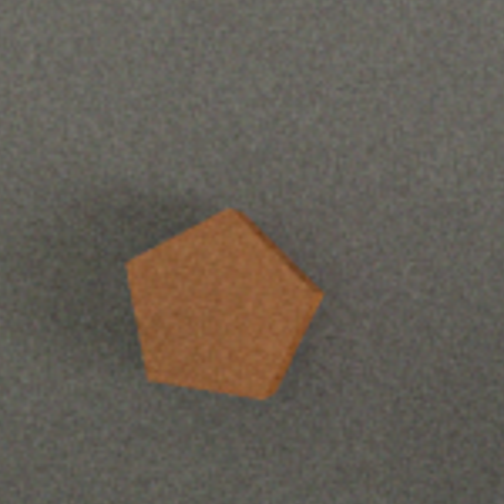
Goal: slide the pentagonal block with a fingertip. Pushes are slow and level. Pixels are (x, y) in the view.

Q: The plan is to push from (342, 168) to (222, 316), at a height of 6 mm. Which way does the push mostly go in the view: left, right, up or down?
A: down

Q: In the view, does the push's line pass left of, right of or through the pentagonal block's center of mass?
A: Through it

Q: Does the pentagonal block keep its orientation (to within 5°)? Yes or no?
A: Yes
